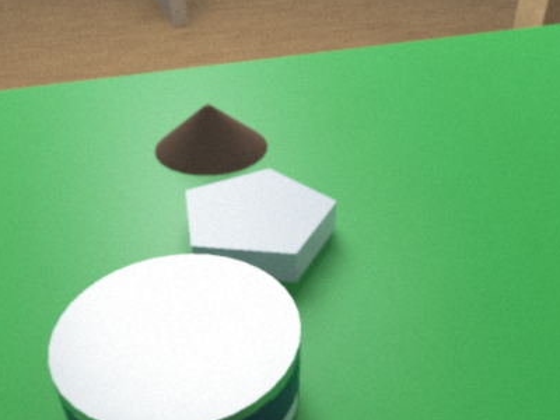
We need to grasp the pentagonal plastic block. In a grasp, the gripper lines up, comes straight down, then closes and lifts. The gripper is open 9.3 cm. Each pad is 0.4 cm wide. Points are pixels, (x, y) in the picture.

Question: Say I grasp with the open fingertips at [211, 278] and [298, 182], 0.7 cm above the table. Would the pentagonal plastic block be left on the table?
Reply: No
